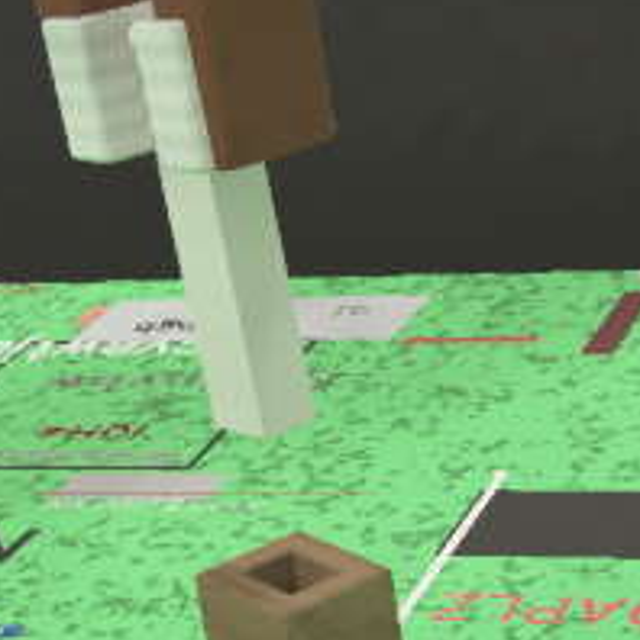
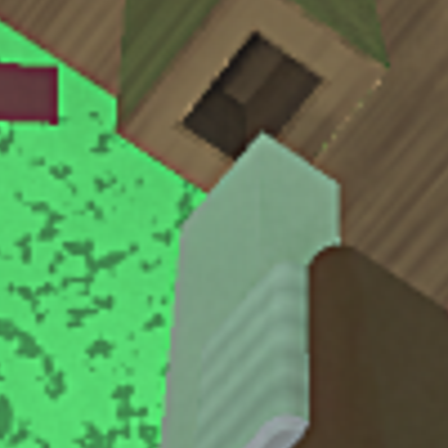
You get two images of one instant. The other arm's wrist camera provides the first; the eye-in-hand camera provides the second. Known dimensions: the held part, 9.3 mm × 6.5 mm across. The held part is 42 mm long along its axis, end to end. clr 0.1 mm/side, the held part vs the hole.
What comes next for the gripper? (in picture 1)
Swing the held part's back end 2.2 degrees right and 3.8 degrees to the near side, pivoting on its tip. Then push it straight in.
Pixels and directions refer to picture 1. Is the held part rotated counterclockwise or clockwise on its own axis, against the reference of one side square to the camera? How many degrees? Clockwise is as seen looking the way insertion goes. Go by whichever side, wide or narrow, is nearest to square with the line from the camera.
counterclockwise, 30.6 degrees
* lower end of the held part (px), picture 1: (266, 424)
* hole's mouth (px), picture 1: (291, 569)
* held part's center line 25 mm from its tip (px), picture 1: (216, 191)
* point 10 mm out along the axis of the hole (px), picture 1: (276, 483)
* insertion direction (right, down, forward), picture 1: [0.12, 0.92, 0.36]
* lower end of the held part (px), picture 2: (258, 203)
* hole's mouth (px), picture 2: (251, 104)
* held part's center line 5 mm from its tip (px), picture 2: (257, 240)
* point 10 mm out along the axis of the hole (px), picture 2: (255, 160)
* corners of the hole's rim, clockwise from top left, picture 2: (254, 33), (324, 81), (248, 172), (179, 126)
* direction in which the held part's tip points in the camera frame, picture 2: [0.04, -0.55, 0.83]
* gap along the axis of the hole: 16.7 mm
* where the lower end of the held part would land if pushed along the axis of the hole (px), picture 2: (251, 104)
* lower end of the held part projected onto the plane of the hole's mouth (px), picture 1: (291, 569)
